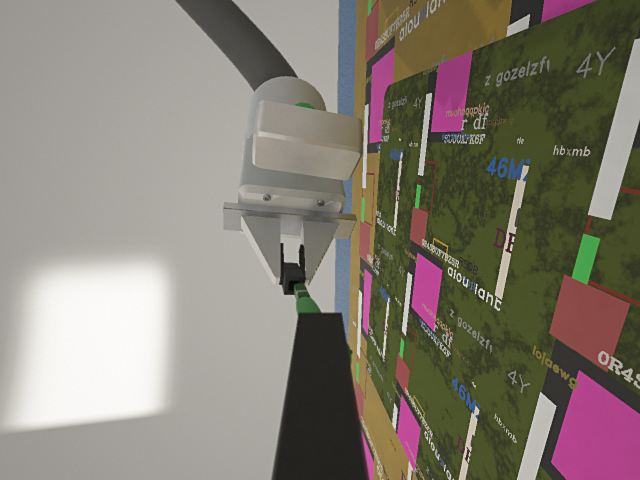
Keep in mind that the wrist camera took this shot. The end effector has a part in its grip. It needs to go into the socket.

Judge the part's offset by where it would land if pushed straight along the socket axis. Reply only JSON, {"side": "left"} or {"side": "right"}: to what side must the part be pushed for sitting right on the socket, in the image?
{"side": "left"}
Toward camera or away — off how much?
0.9 mm away from the camera.
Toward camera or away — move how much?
0.9 mm toward the camera.
